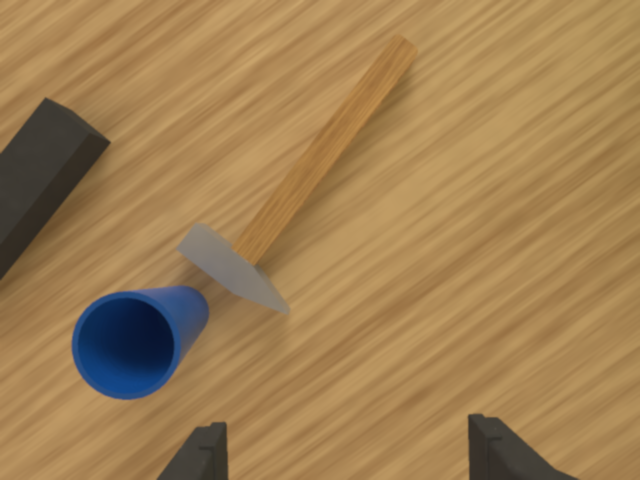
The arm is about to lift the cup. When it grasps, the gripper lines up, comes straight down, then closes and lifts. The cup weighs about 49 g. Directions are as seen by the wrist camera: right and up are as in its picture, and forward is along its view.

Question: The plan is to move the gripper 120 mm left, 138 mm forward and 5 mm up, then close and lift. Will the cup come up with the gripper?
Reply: Yes.
